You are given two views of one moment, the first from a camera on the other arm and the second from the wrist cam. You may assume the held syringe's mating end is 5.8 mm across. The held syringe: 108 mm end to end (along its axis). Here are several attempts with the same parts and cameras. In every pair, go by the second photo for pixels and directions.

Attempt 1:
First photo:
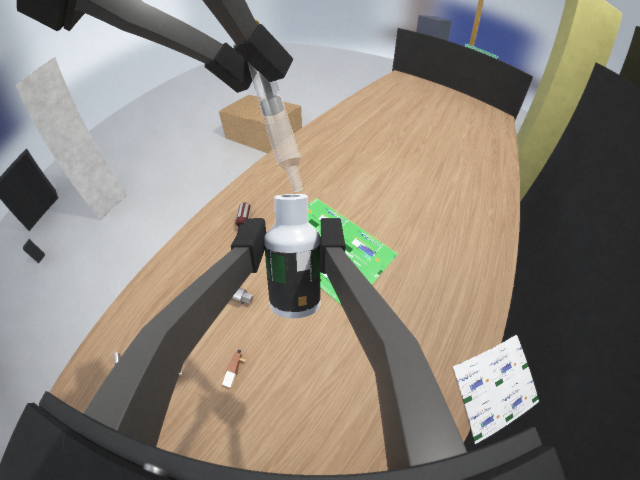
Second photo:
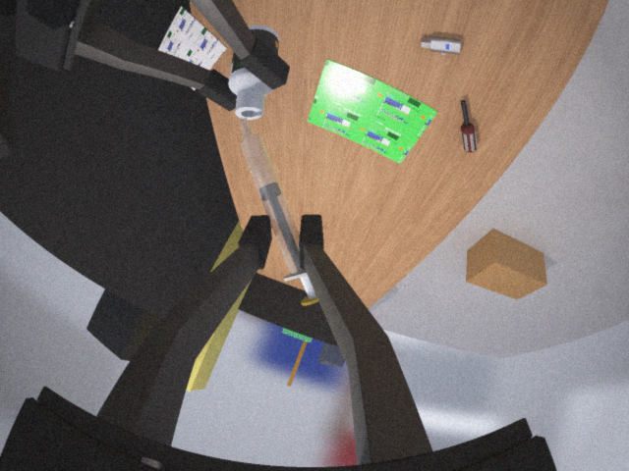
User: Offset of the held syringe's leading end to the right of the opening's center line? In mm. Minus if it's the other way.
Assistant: -3.4
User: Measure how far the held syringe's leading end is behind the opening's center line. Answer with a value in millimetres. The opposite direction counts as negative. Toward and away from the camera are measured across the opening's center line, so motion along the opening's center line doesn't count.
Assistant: 2.0

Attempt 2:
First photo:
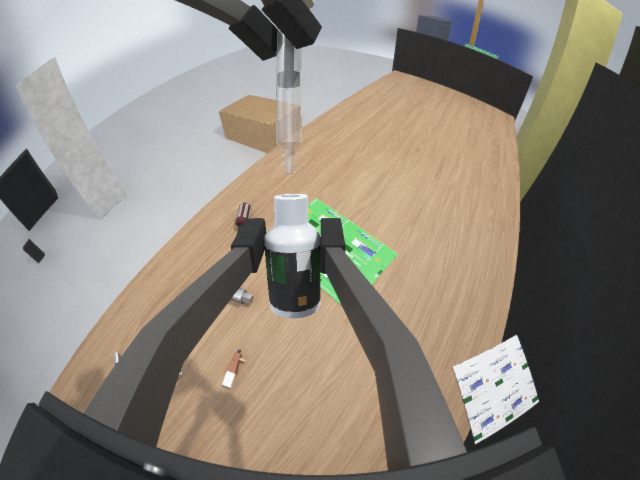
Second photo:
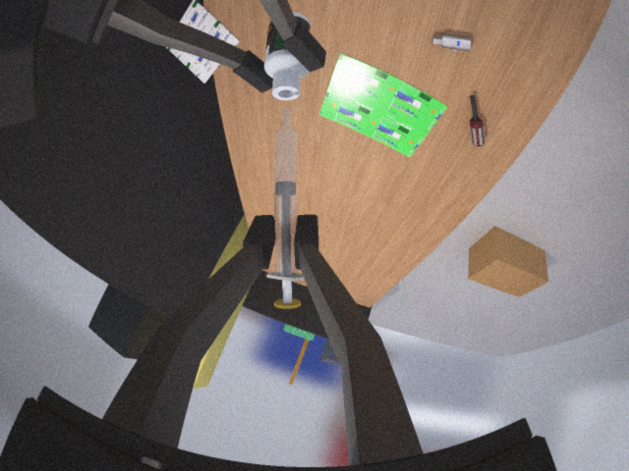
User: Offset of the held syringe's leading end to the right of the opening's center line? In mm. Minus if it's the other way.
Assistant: 0.8
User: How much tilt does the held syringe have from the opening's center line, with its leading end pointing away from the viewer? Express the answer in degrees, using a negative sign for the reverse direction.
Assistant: 0

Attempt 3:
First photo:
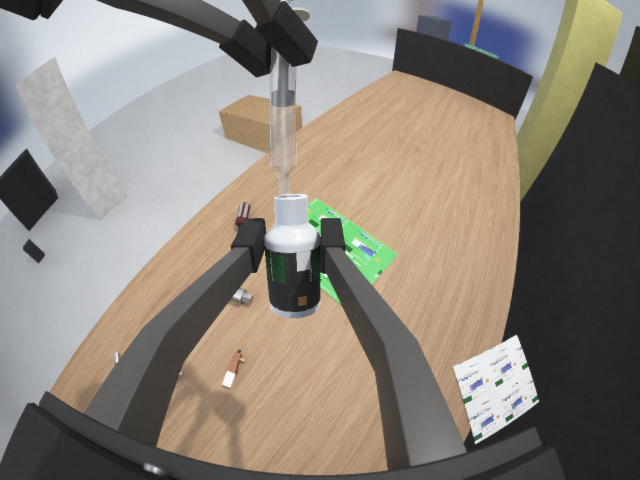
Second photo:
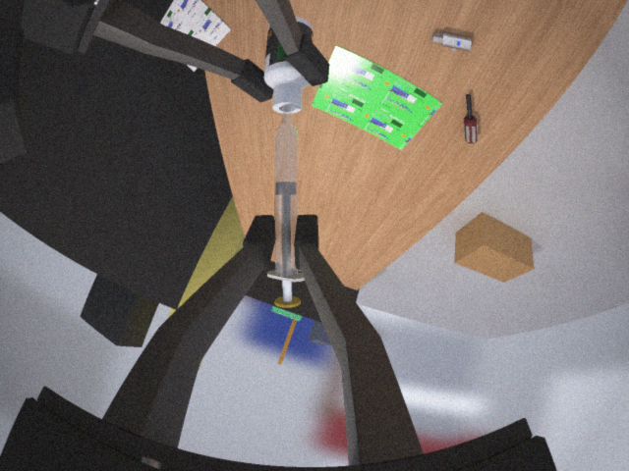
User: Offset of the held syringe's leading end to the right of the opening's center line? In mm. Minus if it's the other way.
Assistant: 0.0
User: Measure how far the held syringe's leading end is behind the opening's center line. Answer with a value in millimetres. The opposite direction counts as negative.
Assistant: -4.6
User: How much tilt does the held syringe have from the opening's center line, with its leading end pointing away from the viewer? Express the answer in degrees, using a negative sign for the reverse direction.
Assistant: 0

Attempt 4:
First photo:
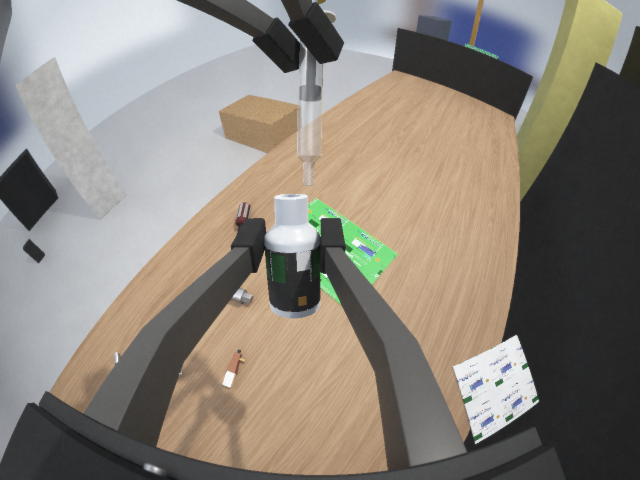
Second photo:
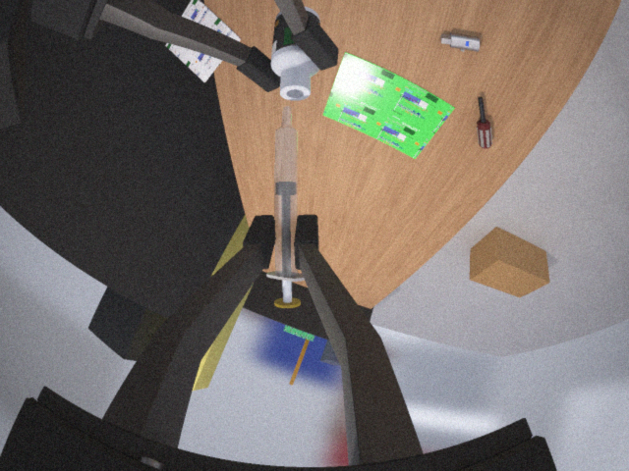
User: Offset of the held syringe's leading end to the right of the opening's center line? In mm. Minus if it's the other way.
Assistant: -4.0
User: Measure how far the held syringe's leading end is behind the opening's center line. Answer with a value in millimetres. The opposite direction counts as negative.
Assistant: 8.2
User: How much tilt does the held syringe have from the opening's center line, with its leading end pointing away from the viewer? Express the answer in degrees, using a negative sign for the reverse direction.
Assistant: -2
